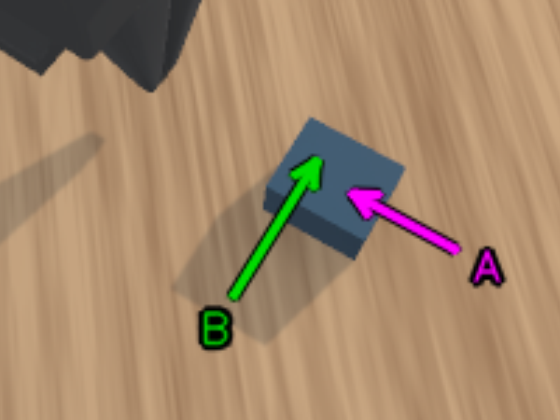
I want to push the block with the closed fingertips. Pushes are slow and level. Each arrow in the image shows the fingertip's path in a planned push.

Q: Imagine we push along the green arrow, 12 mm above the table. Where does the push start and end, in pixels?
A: From (233, 295) to (315, 162)

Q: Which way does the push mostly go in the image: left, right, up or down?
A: up

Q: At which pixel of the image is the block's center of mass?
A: (332, 188)

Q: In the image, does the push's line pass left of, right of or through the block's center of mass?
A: Left of it

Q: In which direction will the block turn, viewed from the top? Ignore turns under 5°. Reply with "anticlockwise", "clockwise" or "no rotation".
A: clockwise
